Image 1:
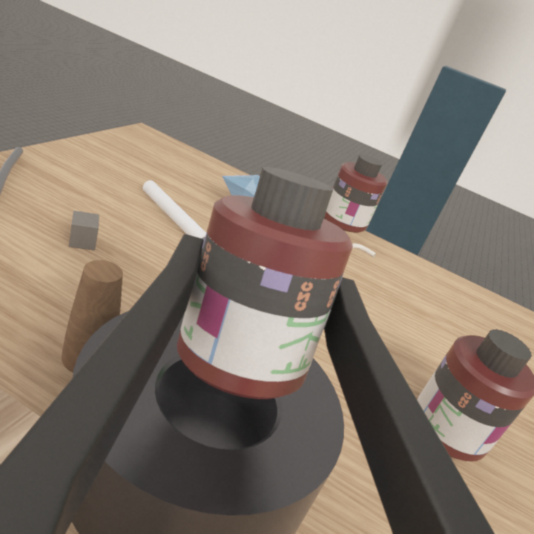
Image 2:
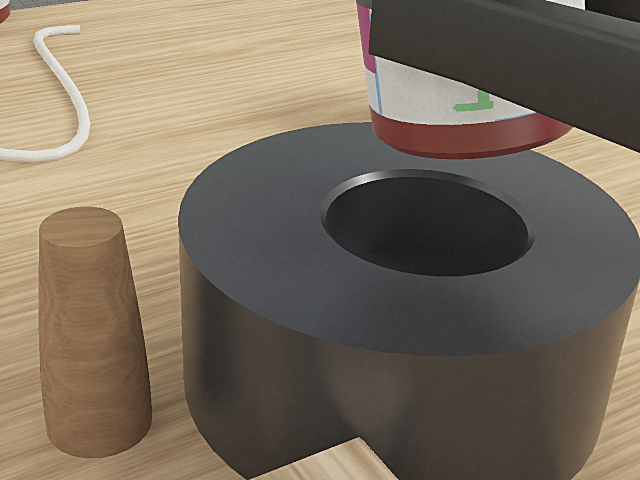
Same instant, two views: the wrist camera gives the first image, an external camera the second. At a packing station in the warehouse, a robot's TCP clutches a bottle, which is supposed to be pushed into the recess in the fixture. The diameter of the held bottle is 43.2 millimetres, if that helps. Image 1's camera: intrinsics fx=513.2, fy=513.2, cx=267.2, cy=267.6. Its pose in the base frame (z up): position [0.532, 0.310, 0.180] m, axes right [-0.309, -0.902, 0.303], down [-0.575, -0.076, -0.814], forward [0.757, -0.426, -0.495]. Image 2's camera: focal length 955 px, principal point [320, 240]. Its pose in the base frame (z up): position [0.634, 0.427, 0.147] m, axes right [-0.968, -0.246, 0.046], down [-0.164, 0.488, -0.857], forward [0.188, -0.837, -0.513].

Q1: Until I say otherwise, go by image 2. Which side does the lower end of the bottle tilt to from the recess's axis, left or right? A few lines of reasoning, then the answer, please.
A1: Lower end at [478, 124]
10 mm back along its center line: [474, 76]
If it were straight, that would be at [484, 78]
The difference has a component of 10.2 px left
At about 5.06 px/mm, that's 10.2 / 5.06 = 2.0 mm
Its tail end leans asin(2.0 / 10) = 12° that way, so its lower end points right
Final answer: Right
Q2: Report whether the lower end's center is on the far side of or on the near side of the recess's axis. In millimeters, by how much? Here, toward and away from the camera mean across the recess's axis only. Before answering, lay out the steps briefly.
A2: Image 2: lower end at [478, 124], recess at [427, 217]
Image 1: lower end at [240, 362], recess at [220, 394]
Let g be the gap along the axis, d the offset away from image 2's camera, and s the offset to the right in image 2
s ≈ 8.1 mm
In image 2 it looks 20.2 mm out along the axis: 0.87 g + 0.48 d - 0.01 s = 20.2
In image 1 it looks 2.5 mm across the axis (right is positive): 0.83 d + 0.55 s = 2.5
Solving: g = 24.6 mm, d = -2.4 mm
Final answer: 2.4 mm to the near side
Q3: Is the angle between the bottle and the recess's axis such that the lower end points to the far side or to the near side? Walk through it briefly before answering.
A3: If it were straight, the bottle would be seen about 67° from end-on
It's seen about 71° from end-on
Its tail end leans 71 - 67 = 4° to the far side, so its lower end points to the near side
Final answer: Near side
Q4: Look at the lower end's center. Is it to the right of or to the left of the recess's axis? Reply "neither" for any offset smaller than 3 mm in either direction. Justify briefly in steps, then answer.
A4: Lower end at [478, 124], recess at [427, 217]
Gap along the axis ≈ 24.5 mm
Pushed straight in, it lands at [463, 227]
Its miss has a component of 37.4 px right
Scale that way ≈ 4.59 px/mm
Offset = 37.4 / 4.59 = 8.1 mm
Final answer: Right
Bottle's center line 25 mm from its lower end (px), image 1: [261, 294]
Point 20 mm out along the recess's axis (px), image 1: [235, 354]
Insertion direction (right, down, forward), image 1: [-0.30, 0.81, 0.50]
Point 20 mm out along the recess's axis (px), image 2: [437, 135]
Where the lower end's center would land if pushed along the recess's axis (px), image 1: [221, 412]
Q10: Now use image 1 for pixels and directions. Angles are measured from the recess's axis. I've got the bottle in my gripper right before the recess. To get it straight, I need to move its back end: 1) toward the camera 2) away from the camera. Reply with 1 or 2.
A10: 1
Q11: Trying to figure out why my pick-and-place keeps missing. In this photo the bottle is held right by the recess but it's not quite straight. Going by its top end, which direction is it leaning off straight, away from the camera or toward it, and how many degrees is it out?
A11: Away from the camera, 12°
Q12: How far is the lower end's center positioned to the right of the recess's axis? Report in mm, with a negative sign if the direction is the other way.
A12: 2.6
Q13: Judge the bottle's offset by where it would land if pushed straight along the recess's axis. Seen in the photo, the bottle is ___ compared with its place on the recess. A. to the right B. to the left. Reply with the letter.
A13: A
